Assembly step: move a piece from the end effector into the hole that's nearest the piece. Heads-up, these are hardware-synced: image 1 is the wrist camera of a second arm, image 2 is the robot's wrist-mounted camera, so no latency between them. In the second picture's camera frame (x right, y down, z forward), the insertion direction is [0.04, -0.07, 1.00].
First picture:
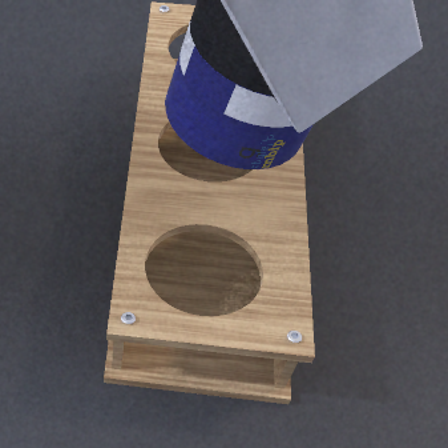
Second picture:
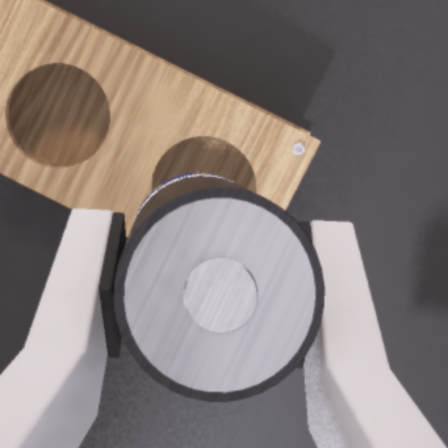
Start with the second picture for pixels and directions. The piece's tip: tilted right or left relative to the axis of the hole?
Left

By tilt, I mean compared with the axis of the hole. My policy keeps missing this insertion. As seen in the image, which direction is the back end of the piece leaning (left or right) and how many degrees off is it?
Right, 5 degrees

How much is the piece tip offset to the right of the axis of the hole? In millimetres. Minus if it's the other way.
0

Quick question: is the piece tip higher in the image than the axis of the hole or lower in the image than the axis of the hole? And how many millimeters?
2 mm lower

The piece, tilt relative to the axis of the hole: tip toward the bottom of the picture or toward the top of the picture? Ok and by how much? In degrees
8° down

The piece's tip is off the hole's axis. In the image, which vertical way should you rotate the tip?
Up
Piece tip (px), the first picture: (234, 117)
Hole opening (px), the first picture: (203, 268)
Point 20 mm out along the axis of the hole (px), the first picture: (215, 221)
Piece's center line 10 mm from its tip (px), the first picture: (250, 81)
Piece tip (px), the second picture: (198, 238)
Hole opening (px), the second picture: (203, 188)
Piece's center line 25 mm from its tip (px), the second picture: (205, 255)
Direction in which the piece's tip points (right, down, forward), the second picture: [-0.05, 0.06, 1.00]
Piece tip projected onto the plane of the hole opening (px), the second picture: (203, 193)
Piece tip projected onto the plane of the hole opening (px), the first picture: (198, 269)
